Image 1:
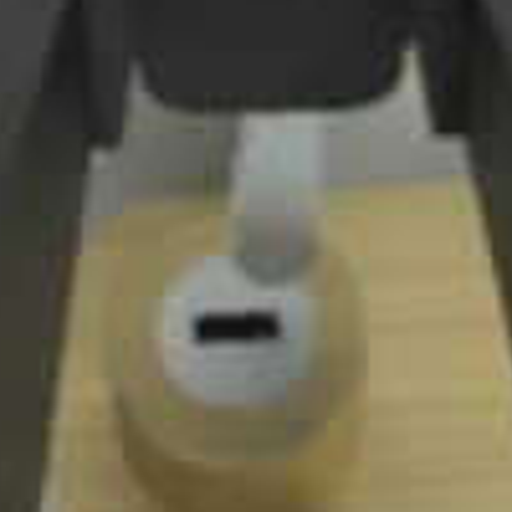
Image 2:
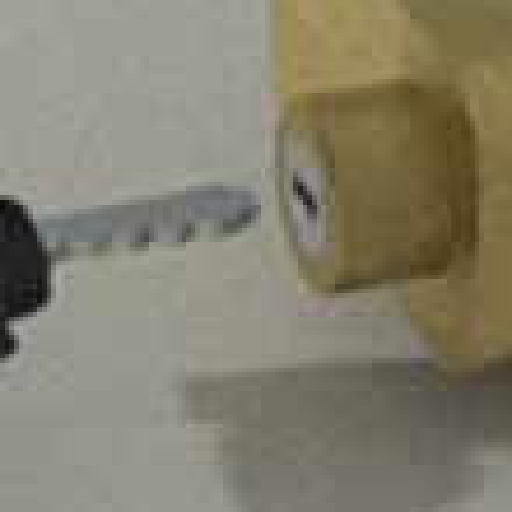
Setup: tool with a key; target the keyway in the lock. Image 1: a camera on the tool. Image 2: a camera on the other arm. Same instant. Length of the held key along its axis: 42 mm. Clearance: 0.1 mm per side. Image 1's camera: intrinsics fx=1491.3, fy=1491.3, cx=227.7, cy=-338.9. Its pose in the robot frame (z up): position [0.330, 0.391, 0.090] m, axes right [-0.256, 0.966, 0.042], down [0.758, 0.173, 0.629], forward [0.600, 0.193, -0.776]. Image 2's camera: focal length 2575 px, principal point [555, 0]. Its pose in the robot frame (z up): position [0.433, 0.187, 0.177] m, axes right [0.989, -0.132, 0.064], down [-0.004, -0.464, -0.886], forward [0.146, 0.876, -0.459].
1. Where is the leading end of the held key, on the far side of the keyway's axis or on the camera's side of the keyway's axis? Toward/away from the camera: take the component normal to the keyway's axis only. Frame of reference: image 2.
Far side
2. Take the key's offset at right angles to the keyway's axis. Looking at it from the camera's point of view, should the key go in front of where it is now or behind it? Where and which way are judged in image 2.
front
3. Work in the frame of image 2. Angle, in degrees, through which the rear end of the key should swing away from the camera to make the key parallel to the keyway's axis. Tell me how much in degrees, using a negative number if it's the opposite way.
-2.2
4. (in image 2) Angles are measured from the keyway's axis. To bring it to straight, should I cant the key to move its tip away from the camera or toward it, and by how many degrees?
Tip away from the camera, 2.2°
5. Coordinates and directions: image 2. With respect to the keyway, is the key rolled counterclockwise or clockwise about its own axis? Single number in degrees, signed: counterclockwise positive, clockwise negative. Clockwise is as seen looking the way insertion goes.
-1.8
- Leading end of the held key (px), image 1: [270, 274]
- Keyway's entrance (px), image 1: [235, 327]
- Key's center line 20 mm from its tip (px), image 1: [271, 125]
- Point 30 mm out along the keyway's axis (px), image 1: [221, 117]
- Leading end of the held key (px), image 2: [254, 205]
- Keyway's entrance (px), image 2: [305, 197]
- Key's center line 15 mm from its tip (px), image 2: [120, 231]
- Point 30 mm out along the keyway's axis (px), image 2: [32, 246]
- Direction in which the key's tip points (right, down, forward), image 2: [0.92, -0.16, 0.36]
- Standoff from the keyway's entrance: 4.7 mm
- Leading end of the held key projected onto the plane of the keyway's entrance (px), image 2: [295, 197]
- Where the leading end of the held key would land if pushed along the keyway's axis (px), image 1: [271, 303]
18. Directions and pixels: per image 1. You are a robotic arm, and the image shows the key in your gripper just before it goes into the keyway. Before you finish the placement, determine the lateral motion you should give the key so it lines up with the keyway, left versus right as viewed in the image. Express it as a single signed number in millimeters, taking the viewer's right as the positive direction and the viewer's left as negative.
-3.1 mm
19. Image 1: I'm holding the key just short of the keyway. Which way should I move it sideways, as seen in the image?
Left.
